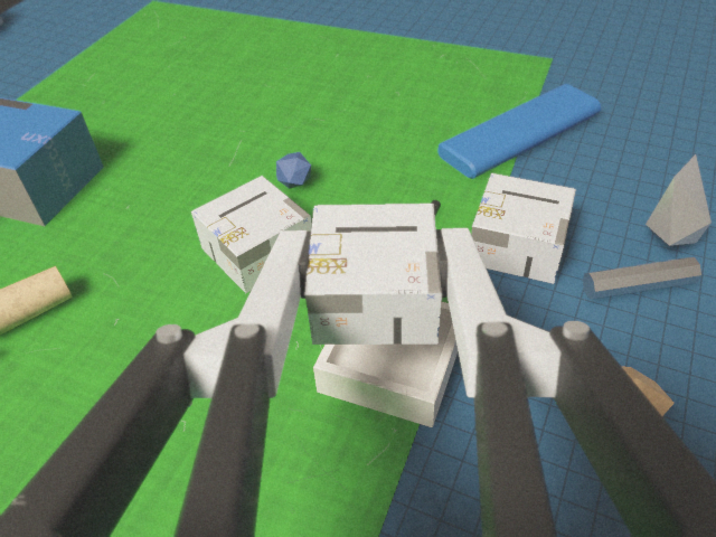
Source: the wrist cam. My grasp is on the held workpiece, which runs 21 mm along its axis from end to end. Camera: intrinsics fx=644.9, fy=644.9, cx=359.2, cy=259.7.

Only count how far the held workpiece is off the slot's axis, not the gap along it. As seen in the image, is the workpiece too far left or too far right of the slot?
Too far left
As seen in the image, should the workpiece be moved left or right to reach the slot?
Right
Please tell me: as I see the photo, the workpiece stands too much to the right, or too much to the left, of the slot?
Too much to the left
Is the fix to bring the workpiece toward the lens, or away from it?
Away from the lens, 10.5 mm.
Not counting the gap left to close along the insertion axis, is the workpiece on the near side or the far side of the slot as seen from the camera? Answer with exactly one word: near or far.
near
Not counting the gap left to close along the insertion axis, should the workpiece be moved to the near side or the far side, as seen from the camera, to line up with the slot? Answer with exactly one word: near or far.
far
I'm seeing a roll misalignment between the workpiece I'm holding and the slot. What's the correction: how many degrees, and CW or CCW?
20° CW
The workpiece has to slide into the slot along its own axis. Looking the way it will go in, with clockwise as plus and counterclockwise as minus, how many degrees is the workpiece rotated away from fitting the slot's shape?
-20°
